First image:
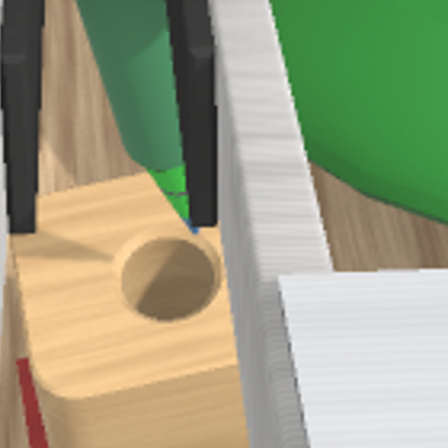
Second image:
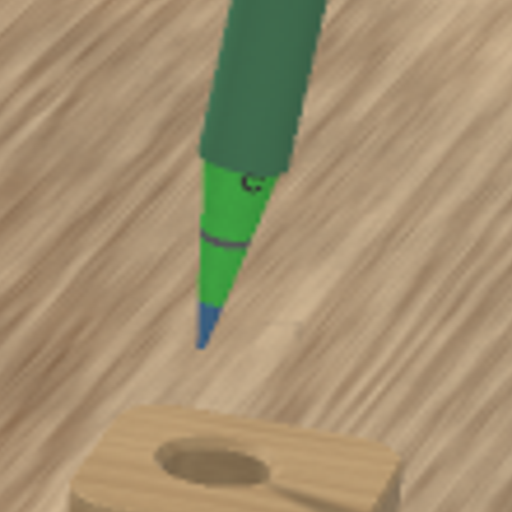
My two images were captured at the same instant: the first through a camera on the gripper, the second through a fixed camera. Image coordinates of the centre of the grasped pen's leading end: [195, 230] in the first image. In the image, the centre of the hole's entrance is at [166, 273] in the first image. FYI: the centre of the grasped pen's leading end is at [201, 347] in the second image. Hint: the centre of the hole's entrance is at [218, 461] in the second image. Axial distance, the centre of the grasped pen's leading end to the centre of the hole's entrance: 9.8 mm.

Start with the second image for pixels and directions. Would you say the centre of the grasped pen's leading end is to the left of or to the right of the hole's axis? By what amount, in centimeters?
left, 0.26 cm
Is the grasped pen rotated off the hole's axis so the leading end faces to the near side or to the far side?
near side
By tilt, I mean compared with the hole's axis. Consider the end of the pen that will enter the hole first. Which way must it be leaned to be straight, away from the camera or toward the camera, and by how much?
Away from the camera, 2°
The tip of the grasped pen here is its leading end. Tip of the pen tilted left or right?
Left
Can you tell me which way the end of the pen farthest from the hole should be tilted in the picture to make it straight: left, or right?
Left
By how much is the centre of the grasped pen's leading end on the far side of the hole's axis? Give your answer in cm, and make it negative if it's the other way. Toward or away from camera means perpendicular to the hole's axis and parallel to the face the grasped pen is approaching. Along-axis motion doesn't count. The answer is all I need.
0.30
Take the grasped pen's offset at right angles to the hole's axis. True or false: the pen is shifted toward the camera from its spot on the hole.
False
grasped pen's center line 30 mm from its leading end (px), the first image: [143, 56]
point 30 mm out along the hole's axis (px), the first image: [142, 89]
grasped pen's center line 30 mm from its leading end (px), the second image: [271, 35]
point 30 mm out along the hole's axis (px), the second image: [249, 152]
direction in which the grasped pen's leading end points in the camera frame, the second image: [-0.15, 0.89, 0.42]
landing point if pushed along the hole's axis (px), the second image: [191, 445]
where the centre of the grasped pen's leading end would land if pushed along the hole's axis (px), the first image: [201, 286]
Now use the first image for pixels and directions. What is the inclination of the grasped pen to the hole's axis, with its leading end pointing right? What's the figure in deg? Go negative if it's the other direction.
5
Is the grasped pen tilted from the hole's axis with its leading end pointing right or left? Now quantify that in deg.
right, 5°
